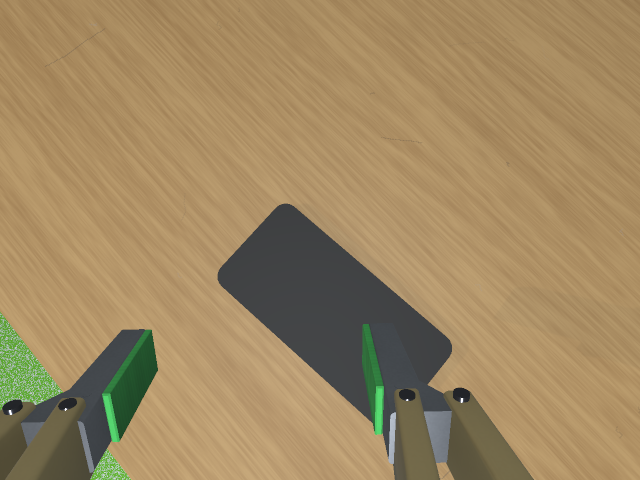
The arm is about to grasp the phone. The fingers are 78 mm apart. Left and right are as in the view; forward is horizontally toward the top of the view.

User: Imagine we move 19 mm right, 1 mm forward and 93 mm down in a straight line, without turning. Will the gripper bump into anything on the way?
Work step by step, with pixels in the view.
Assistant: Path of the gripper's tip: (259, 347) to (311, 339)
Height above the table: 123 mm to 30 mm
Nothing is in the way.
Answer: No
